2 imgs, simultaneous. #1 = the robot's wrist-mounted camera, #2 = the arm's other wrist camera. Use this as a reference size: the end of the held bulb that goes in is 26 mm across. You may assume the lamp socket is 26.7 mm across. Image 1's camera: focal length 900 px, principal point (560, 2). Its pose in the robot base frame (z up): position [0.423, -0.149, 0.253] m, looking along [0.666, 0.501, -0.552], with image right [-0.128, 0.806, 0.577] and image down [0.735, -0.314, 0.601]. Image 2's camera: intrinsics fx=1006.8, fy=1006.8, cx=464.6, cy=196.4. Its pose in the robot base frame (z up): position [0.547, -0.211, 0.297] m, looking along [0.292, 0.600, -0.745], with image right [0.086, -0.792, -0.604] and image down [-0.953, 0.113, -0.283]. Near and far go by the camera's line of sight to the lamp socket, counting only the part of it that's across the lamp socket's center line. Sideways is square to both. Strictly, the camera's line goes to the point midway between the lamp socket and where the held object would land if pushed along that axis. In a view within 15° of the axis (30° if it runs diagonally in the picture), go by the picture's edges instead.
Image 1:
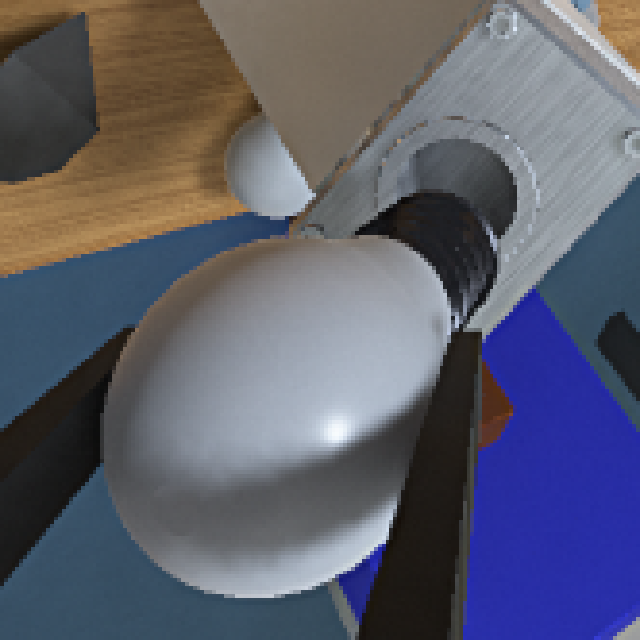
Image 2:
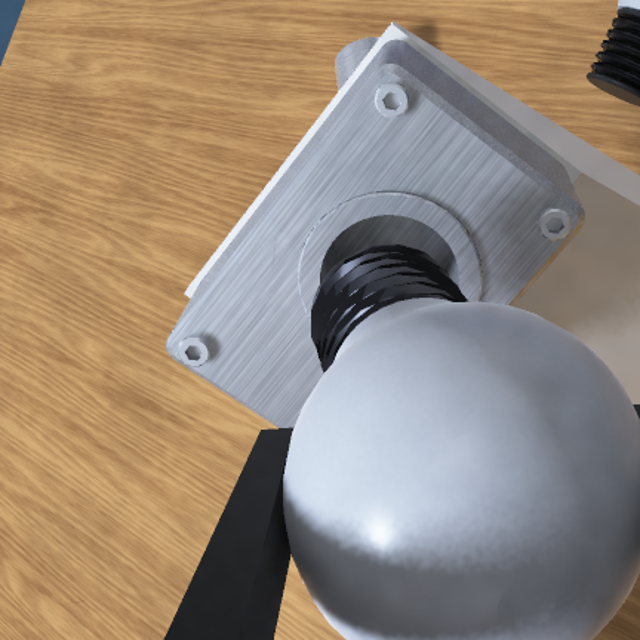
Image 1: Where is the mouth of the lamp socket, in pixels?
(456, 197)
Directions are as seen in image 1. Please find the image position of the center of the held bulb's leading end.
(440, 250)
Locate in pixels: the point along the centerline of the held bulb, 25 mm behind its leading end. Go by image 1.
(381, 308)
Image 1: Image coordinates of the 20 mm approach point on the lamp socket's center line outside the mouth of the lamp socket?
(441, 232)
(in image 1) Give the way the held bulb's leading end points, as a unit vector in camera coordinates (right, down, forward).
[0.26, -0.12, 0.96]
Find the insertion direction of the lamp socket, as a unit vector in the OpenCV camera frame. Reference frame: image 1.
[0.03, -0.12, 0.99]
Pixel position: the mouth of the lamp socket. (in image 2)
(390, 281)
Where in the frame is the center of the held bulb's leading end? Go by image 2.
(383, 311)
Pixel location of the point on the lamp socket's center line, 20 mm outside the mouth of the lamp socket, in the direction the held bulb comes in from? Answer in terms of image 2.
(385, 325)
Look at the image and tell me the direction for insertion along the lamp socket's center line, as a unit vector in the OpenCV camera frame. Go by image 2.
[-0.03, -0.30, 0.95]
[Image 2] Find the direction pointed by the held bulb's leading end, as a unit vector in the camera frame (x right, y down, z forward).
[-0.26, -0.28, 0.92]
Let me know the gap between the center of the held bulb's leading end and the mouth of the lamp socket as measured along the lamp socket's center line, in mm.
21.2 mm
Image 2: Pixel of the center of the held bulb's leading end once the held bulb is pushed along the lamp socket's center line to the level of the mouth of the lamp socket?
(389, 265)
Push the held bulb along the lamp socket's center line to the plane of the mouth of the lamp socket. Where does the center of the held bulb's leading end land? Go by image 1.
(455, 211)
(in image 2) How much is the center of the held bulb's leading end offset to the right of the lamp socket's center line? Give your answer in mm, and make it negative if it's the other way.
-0.5
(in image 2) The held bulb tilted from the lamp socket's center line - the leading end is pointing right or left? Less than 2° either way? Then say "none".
Left
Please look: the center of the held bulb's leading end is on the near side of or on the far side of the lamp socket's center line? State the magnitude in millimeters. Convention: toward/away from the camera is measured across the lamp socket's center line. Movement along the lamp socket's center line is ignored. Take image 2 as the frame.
Near side, 3.1 mm
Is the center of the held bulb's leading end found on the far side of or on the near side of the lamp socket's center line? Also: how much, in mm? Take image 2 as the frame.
Near side, 3.1 mm
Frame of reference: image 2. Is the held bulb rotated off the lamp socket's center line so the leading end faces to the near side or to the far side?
Far side
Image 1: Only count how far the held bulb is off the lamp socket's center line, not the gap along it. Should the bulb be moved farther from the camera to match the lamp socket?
No
